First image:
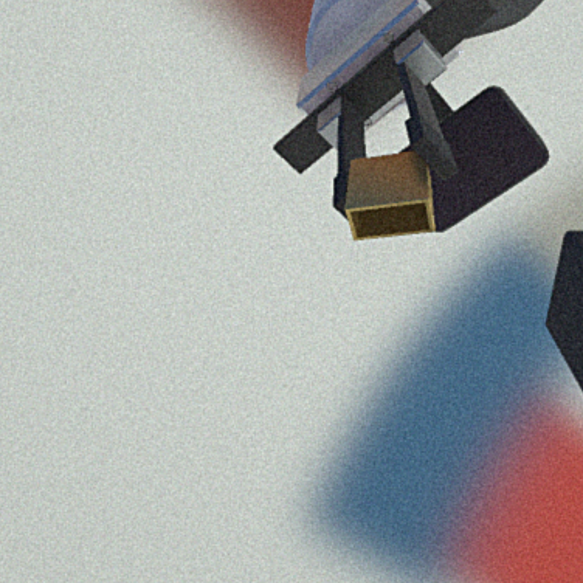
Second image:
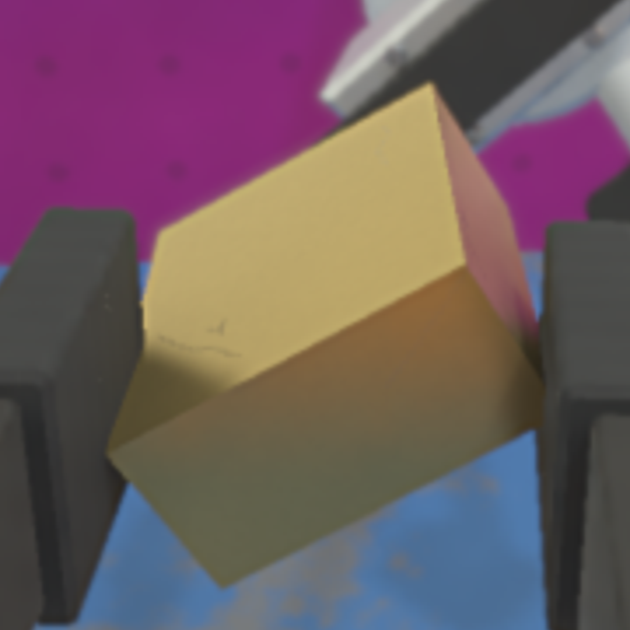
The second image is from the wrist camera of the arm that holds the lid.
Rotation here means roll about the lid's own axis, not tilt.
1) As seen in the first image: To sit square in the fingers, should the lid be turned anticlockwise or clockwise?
Anticlockwise
